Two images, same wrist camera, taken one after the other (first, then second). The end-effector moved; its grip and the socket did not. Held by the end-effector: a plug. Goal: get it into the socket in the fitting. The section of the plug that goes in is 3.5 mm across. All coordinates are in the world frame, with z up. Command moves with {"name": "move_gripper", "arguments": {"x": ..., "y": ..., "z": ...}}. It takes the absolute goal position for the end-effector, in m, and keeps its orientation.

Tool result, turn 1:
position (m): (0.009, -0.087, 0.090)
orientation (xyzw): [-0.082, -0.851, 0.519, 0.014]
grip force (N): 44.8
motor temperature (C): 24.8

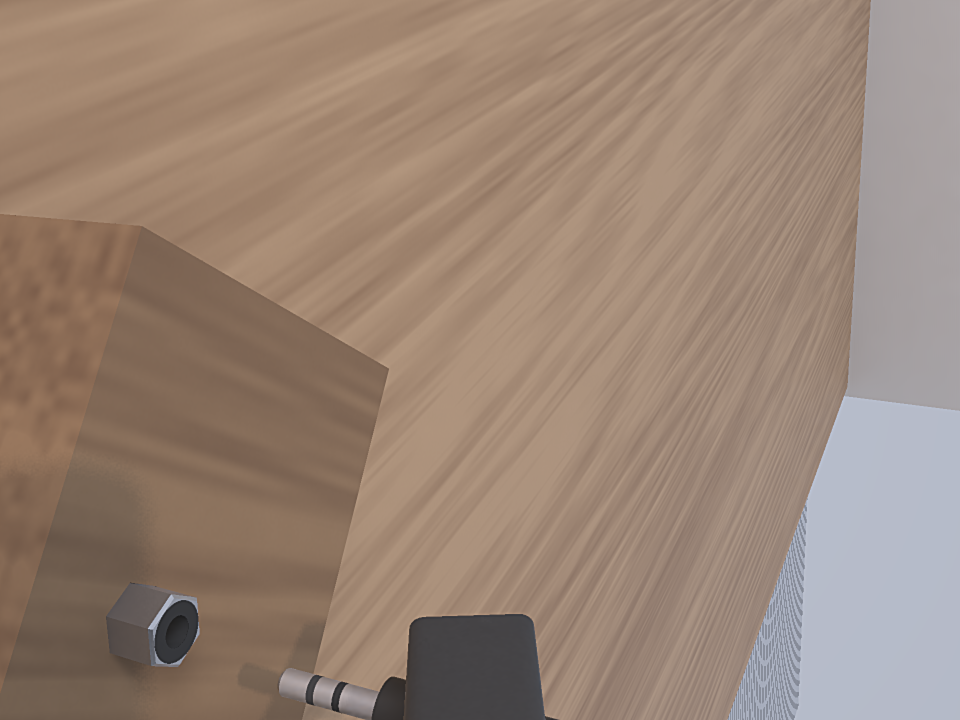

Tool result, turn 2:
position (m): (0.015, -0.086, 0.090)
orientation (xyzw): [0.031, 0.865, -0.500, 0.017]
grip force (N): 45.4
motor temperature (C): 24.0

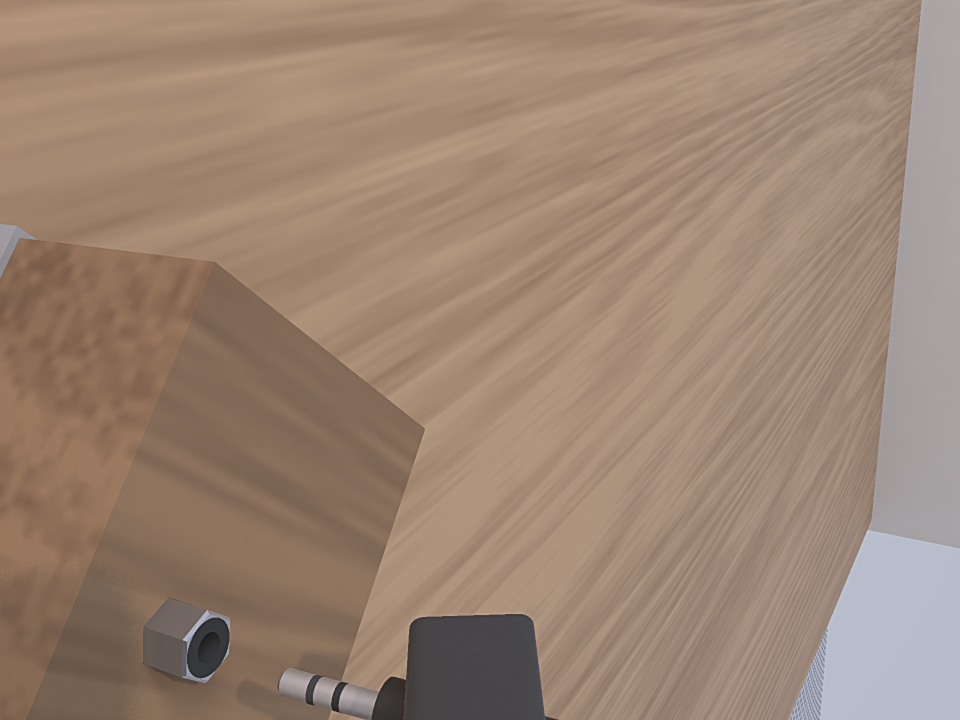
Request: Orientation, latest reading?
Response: [0.031, 0.865, -0.500, 0.017]

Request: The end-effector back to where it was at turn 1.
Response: {"name": "move_gripper", "arguments": {"x": 0.009, "y": -0.087, "z": 0.090}}

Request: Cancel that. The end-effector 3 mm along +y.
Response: {"name": "move_gripper", "arguments": {"x": 0.015, "y": -0.083, "z": 0.090}}
